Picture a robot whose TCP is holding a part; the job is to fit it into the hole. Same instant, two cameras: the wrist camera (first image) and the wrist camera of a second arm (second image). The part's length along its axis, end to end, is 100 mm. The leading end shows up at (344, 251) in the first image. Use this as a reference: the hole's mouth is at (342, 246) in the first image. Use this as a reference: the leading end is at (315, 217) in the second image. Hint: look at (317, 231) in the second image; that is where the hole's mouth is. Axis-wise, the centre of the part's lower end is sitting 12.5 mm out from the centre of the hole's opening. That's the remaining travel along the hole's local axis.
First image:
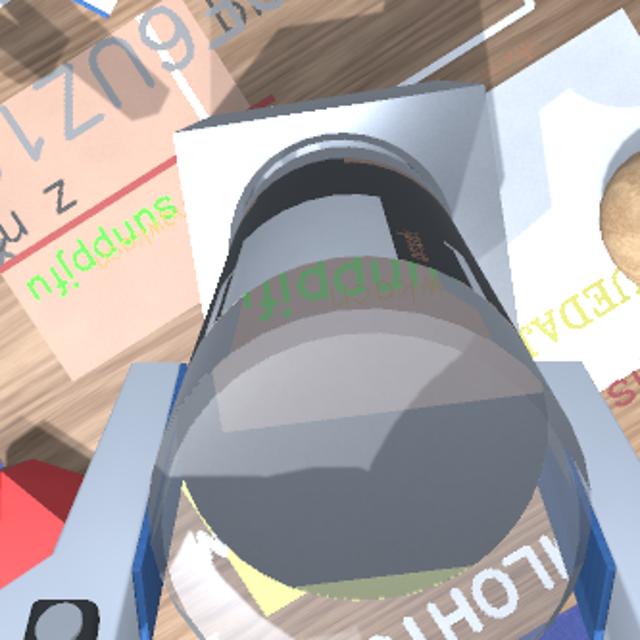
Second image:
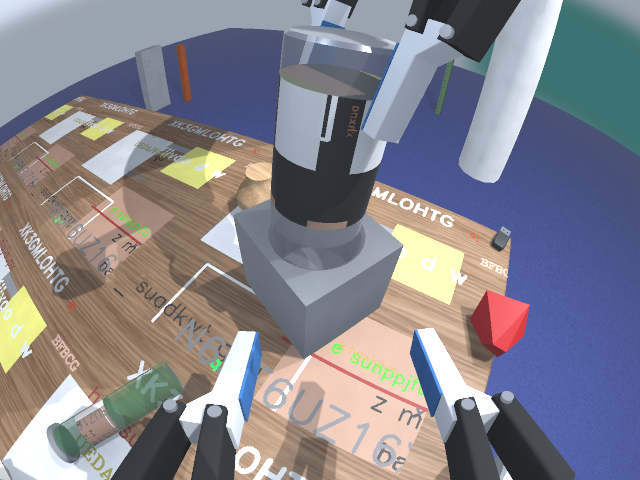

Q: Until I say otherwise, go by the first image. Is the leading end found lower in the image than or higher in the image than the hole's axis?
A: Higher
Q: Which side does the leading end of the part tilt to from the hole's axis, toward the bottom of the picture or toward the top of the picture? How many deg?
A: Up, 5°
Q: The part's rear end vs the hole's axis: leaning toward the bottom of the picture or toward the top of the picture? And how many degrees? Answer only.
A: Down, 5°
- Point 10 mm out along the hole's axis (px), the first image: (343, 255)
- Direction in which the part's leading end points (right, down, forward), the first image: [0.01, -0.16, 0.99]
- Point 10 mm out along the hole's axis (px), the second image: (317, 219)
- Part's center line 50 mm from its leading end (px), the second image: (329, 138)
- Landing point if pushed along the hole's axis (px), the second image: (314, 232)
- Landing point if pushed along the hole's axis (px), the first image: (342, 240)
